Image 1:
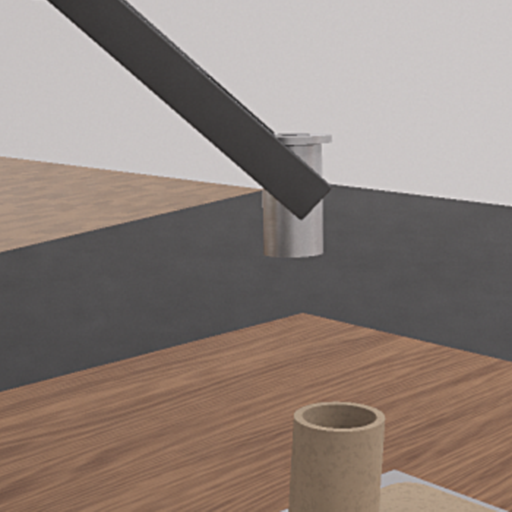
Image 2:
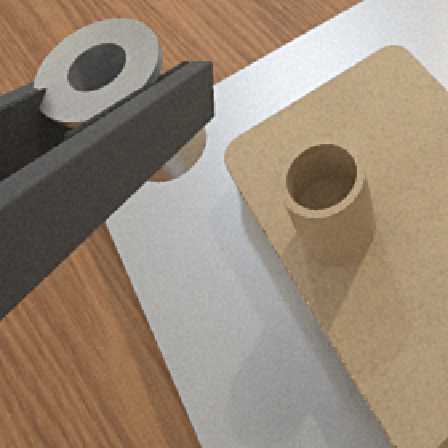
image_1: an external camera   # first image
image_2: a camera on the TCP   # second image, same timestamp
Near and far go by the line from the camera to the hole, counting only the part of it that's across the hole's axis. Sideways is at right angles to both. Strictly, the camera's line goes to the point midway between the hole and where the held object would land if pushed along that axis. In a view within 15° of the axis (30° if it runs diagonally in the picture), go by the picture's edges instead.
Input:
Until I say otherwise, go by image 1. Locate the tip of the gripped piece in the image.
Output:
(293, 253)

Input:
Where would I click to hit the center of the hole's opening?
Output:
(339, 416)

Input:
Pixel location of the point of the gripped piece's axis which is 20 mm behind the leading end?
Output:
(292, 177)

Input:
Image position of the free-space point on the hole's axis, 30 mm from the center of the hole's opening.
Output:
(347, 299)

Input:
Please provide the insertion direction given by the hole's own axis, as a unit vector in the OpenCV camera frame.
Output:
[-0.08, 0.99, 0.12]

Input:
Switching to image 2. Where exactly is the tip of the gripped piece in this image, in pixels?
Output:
(169, 146)

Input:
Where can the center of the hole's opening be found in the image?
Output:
(321, 175)

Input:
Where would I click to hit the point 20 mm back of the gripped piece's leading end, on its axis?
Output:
(126, 99)

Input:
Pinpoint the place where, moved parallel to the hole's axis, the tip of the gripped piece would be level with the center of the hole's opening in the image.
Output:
(216, 219)

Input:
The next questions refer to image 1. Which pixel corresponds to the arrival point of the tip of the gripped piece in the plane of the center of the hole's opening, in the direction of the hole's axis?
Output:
(286, 386)

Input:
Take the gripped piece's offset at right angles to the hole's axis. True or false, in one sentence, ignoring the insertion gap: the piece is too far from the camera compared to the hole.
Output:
True, it is too far from the camera.

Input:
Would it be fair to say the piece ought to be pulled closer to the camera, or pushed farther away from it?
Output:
pulled

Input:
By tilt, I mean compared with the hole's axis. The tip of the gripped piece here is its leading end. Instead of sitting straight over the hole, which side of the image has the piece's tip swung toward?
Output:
Right

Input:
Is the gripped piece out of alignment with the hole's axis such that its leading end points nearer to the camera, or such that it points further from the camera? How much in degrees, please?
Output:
3.2° nearer
